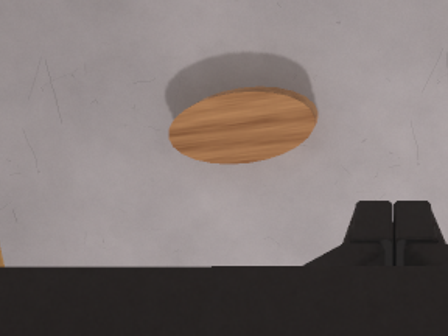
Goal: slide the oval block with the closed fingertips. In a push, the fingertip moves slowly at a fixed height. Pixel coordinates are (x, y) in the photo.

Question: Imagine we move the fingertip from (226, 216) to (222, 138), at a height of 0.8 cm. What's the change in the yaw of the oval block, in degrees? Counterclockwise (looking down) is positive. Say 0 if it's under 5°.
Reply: -15

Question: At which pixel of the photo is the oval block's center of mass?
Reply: (244, 125)
